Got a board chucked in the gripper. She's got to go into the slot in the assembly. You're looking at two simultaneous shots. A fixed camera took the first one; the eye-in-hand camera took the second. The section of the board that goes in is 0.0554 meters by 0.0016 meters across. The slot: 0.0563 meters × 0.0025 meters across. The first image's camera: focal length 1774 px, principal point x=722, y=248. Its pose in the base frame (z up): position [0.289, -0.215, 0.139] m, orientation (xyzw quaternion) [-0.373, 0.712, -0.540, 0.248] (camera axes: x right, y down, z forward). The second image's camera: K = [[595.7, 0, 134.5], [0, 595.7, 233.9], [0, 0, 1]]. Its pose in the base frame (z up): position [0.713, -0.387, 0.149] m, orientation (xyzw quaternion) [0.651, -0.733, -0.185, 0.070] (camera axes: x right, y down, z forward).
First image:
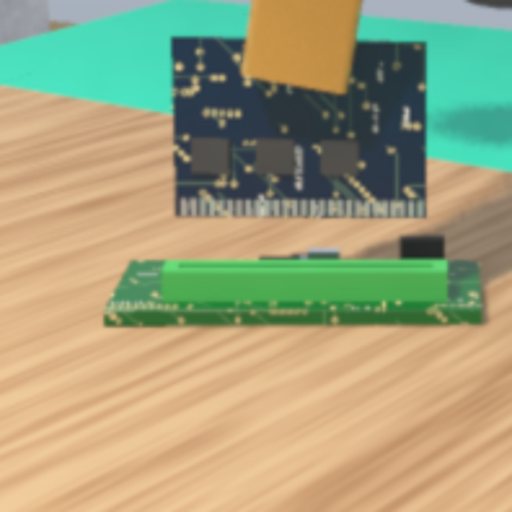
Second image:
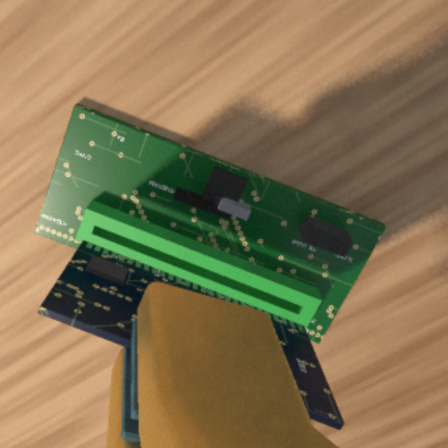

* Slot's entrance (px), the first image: x=307, y=265
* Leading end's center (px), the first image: x=302, y=217
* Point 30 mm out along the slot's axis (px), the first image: x=304, y=136
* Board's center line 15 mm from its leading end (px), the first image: x=301, y=151
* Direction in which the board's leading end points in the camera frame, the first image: [-0.04, 0.98, 0.19]
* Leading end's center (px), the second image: x=192, y=285
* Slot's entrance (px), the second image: x=197, y=270
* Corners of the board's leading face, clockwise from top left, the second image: x=86, y=240, x=301, y=324, x=298, y=330, x=84, y=246
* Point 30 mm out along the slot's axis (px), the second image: x=191, y=331
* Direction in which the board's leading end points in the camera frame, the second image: [0.10, -0.27, 0.96]
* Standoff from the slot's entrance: 11.2 mm
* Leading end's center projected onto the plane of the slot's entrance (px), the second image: x=194, y=265
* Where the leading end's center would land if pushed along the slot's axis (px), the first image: x=303, y=264

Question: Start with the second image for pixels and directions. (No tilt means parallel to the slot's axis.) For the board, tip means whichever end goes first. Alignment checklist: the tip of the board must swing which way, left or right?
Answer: right

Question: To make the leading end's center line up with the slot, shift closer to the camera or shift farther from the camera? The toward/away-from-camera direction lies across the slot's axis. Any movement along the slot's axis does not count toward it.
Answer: Farther

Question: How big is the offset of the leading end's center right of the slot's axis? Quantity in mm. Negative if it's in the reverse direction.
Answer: -0.7

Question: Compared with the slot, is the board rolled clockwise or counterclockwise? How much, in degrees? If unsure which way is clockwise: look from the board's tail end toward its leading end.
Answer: 0°

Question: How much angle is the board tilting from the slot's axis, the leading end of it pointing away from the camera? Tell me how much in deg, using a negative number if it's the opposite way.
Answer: 6

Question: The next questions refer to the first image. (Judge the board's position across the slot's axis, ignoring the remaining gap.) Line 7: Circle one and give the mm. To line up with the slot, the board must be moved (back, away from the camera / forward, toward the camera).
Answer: Forward, toward the camera, 0.9 mm

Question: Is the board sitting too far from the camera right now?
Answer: Yes
